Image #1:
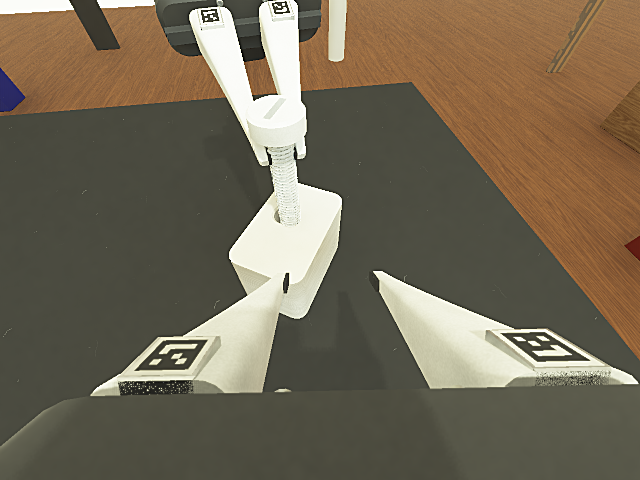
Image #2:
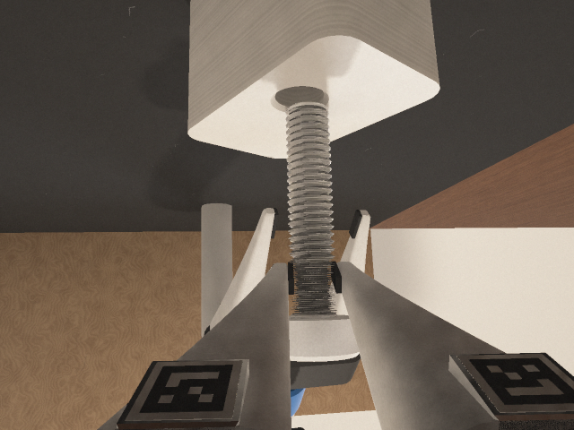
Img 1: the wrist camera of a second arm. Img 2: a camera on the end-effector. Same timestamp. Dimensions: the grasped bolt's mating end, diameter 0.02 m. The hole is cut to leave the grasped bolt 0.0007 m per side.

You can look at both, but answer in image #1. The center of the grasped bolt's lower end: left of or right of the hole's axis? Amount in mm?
Right, 4.7 mm

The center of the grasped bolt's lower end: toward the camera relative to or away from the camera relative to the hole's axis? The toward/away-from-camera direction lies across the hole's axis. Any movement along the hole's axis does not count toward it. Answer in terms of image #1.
Toward

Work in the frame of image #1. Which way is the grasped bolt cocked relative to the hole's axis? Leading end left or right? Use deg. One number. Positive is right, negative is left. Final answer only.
0

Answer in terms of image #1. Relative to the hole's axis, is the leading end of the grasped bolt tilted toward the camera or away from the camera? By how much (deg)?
Away, 1°
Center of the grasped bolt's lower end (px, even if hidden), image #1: (290, 219)
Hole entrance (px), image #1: (284, 213)
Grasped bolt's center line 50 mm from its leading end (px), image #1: (284, 178)
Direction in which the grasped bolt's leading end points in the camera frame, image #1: [0.02, 0.59, 0.81]
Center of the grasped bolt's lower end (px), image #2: (307, 110)
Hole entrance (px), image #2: (299, 100)
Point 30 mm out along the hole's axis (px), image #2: (302, 166)
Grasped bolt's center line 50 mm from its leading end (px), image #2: (310, 218)
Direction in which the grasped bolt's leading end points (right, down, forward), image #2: [-0.02, -0.98, 0.19]
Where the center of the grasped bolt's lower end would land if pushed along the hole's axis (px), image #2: (307, 109)
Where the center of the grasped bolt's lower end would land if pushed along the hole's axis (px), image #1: (290, 219)
